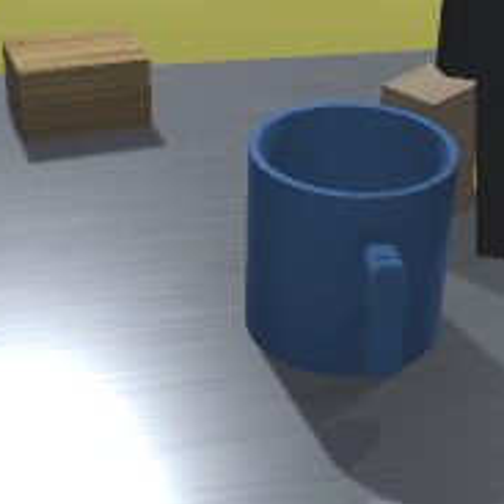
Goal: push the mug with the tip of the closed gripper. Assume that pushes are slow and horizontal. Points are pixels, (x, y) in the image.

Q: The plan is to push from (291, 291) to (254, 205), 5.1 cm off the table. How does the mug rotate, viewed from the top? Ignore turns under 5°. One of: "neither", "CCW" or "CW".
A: CW
